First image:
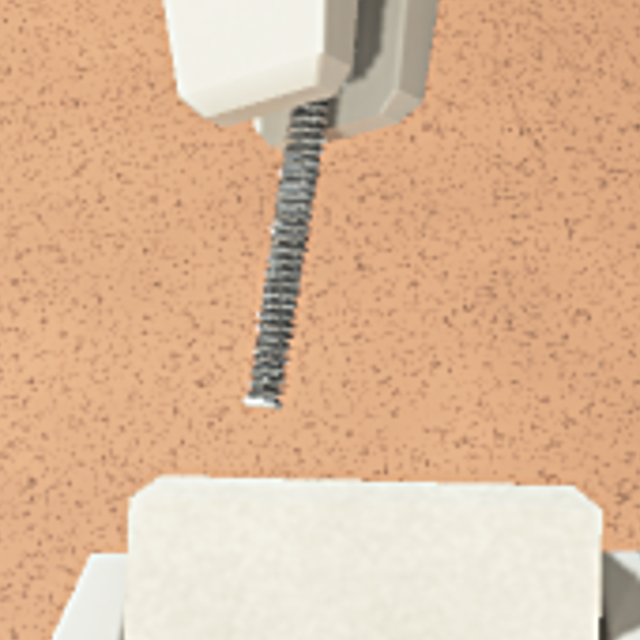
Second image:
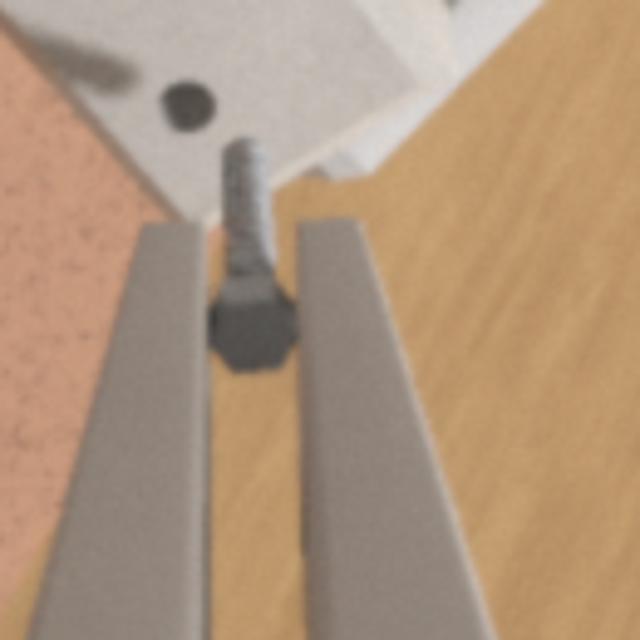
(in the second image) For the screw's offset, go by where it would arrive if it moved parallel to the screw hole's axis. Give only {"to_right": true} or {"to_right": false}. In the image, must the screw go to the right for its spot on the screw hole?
{"to_right": false}
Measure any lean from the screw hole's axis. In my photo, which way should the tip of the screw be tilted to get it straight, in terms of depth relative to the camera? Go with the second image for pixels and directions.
Toward the camera
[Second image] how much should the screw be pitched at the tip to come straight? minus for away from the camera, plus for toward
+9.5°
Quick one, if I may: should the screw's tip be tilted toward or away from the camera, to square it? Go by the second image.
Toward
